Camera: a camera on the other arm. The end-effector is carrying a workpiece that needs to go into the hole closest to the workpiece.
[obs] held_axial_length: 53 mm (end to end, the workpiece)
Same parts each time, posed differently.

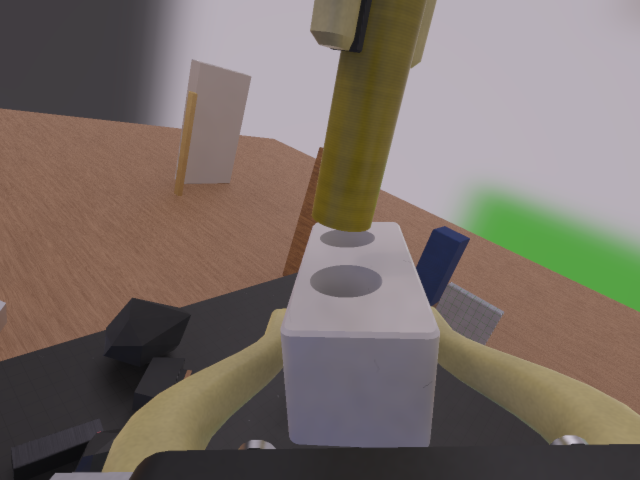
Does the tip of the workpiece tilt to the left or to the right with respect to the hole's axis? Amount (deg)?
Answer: Left, 12°
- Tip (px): (341,219)
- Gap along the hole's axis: 13.6 mm

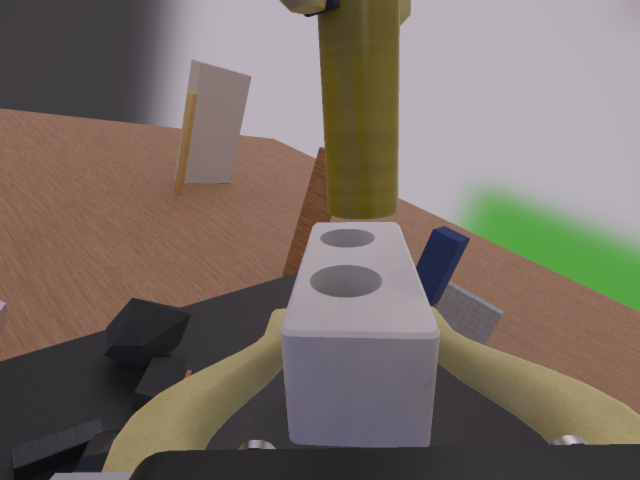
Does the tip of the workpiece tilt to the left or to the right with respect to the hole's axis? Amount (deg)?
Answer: Right, 2°
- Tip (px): (362,209)
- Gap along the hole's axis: 19.3 mm

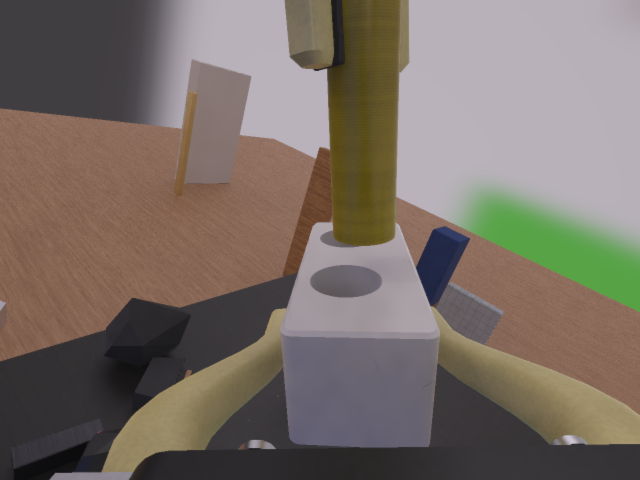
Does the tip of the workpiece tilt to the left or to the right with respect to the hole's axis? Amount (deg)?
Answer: Right, 1°
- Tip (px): (363,234)
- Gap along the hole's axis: 10.4 mm

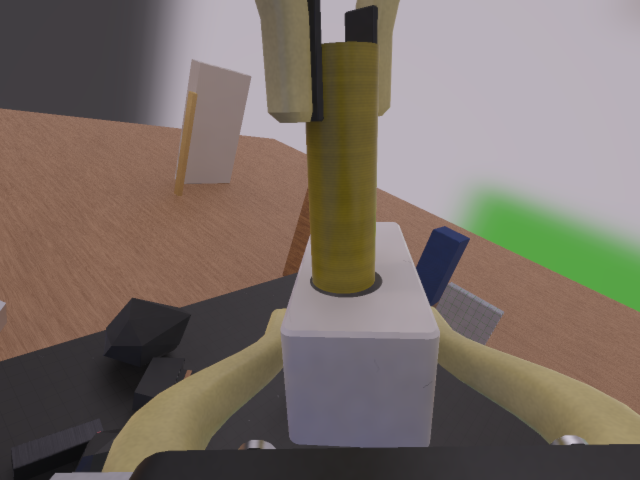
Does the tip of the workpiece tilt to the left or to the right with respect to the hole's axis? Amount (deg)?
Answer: 0°
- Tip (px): (343,278)
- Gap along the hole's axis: 0.4 mm

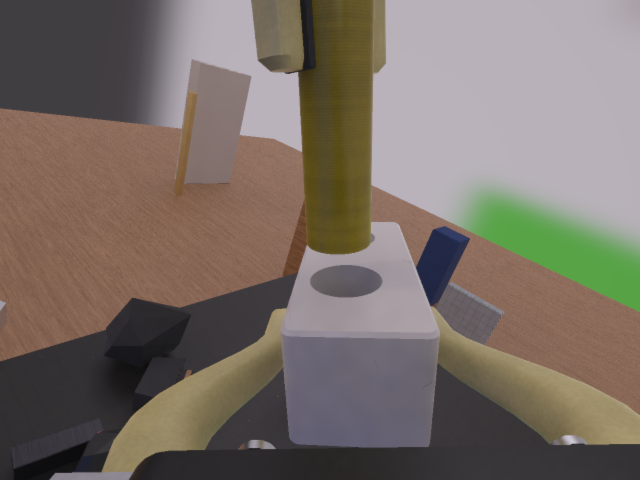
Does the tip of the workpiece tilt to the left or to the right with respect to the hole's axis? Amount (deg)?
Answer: 0°
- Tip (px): (338,241)
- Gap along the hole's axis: 9.9 mm

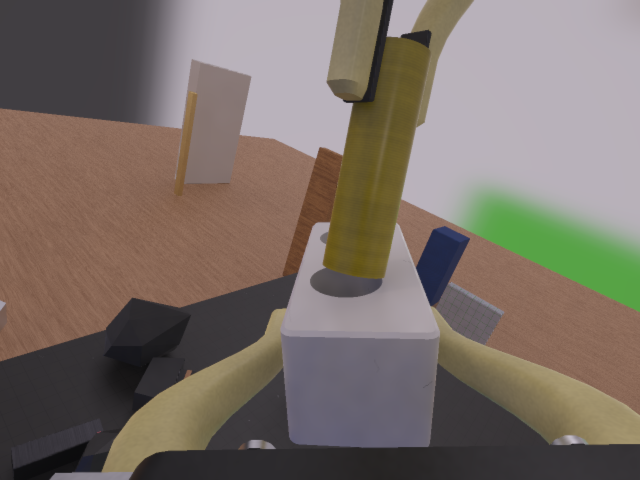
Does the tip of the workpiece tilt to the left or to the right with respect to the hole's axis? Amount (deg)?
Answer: Left, 11°
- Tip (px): (353,269)
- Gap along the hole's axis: 3.0 mm

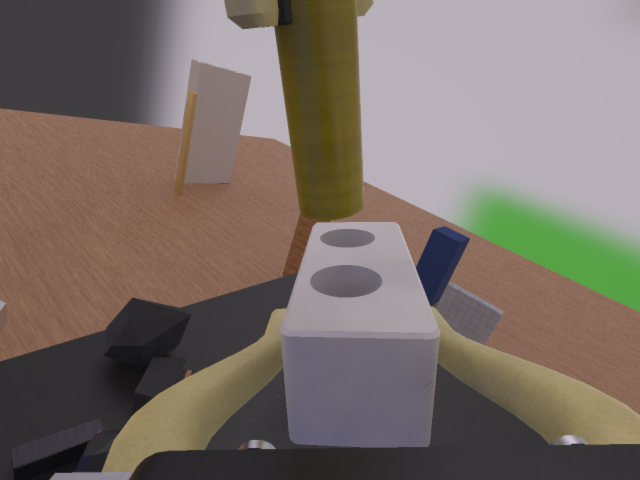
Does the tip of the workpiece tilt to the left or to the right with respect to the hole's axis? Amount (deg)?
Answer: Right, 3°
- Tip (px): (331,205)
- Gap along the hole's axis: 19.2 mm

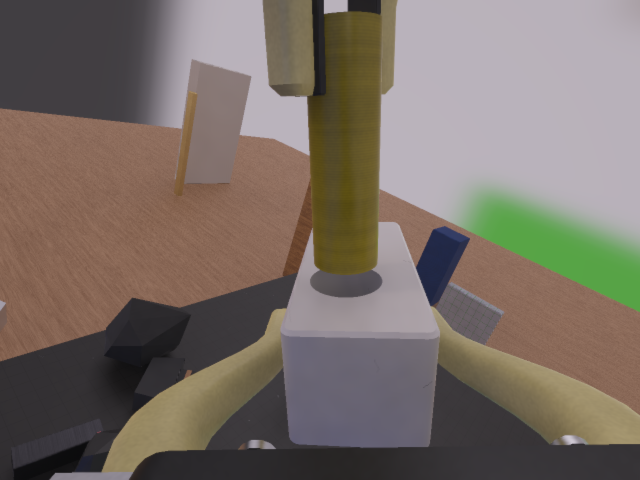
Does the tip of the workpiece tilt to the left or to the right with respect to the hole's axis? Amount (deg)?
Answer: 0°
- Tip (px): (345,261)
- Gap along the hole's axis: 5.2 mm
